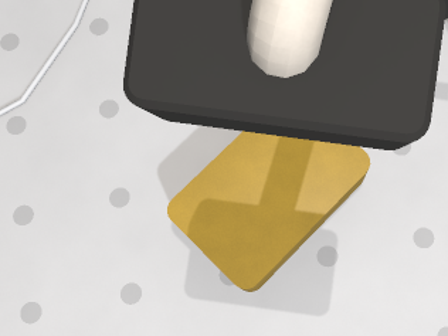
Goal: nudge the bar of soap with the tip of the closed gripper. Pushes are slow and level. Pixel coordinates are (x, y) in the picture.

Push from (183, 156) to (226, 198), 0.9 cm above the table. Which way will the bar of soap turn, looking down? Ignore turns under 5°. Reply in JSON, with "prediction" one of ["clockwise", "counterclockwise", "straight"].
{"prediction": "counterclockwise"}
